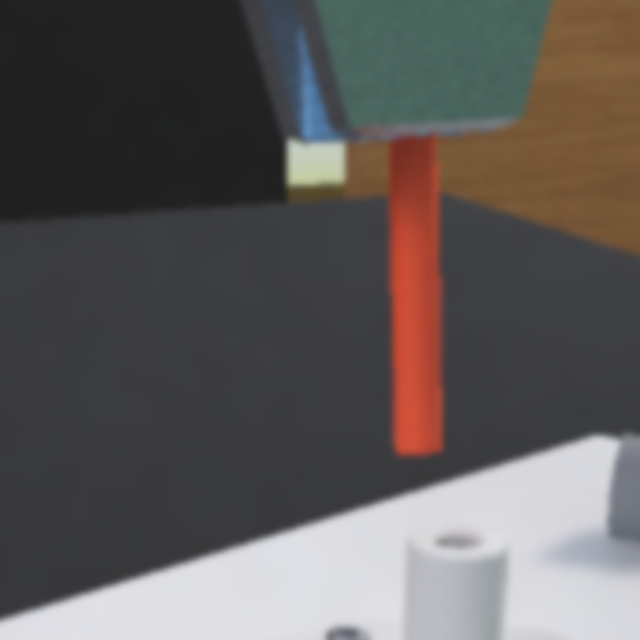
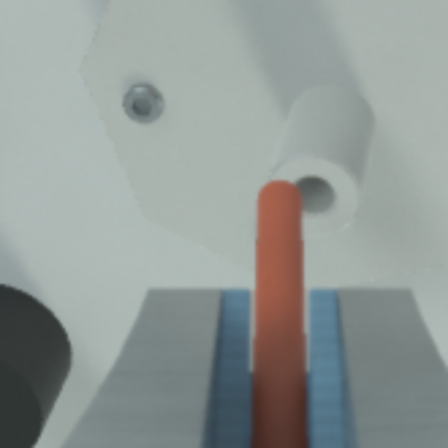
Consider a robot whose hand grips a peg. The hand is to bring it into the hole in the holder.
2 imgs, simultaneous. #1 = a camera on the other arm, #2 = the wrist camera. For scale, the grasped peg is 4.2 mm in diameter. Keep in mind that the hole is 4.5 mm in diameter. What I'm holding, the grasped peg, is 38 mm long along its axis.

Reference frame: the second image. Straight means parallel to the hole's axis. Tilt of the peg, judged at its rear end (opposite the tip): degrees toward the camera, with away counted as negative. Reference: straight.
3°

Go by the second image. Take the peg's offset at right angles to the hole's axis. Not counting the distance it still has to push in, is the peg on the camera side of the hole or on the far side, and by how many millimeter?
On the camera side, 4.7 mm.

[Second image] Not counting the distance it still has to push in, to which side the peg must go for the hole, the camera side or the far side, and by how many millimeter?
To the far side, 4.7 mm.

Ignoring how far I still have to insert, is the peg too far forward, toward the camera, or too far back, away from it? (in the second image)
It's too far forward.

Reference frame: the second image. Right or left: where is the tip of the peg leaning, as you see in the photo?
left

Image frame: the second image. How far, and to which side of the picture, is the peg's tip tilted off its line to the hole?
9° to the left

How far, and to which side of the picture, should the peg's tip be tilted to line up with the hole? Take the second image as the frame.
9° to the right

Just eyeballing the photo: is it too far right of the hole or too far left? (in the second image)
It's too far left.

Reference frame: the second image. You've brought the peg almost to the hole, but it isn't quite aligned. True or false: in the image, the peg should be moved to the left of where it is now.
False
